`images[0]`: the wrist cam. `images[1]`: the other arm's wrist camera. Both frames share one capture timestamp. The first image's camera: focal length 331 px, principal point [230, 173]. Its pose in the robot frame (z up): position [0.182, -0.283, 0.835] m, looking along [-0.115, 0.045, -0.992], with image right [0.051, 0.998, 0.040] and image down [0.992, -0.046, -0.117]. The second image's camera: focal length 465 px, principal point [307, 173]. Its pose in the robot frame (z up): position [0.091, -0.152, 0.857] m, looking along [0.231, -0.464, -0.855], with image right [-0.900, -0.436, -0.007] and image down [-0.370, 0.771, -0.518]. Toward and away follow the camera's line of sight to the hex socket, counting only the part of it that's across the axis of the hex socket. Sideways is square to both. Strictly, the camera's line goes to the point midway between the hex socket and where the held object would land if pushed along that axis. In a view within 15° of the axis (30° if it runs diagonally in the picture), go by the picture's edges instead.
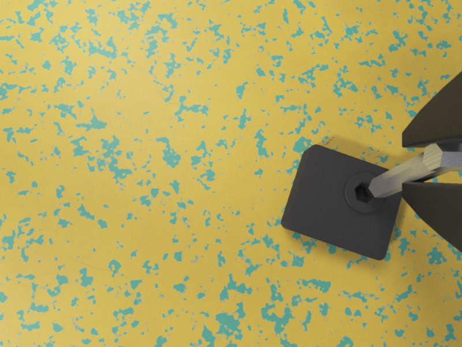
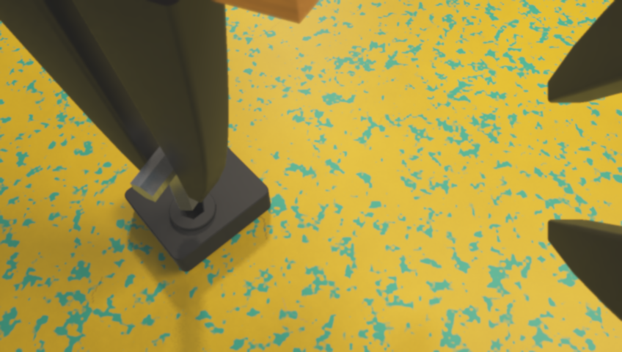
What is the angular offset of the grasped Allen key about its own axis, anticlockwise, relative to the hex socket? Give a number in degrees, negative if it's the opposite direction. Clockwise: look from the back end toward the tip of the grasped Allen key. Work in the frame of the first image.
19
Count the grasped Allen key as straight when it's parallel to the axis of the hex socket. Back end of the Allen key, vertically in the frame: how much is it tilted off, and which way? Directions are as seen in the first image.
9°, up
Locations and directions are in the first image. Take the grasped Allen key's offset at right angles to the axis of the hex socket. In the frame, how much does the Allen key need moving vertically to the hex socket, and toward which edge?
1 mm, toward the bottom edge
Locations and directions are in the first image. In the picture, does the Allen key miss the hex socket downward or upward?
It misses upward in the picture.
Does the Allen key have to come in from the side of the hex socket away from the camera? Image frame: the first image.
Yes
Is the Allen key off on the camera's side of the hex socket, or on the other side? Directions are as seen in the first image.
the other side
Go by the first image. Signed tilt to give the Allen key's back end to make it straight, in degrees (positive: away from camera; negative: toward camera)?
-5°
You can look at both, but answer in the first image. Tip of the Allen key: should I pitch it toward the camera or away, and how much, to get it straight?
Away, 5°
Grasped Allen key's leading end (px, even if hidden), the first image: [377, 188]
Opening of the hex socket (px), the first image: [365, 192]
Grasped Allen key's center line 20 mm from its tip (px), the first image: [404, 176]
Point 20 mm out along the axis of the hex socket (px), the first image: [386, 189]
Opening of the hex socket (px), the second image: [192, 207]
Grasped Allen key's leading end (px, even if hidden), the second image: [187, 201]
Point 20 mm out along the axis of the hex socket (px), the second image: [181, 184]
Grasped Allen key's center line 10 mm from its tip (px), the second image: [184, 192]
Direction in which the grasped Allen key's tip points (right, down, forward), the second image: [-0.12, 0.40, 0.91]
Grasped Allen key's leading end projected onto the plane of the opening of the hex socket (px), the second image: [192, 211]
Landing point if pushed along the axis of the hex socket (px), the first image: [368, 190]
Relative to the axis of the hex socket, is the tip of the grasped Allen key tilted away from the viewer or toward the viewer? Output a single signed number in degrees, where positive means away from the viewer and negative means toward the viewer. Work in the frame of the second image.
10
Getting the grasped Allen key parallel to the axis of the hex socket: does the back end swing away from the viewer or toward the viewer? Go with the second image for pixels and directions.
Away
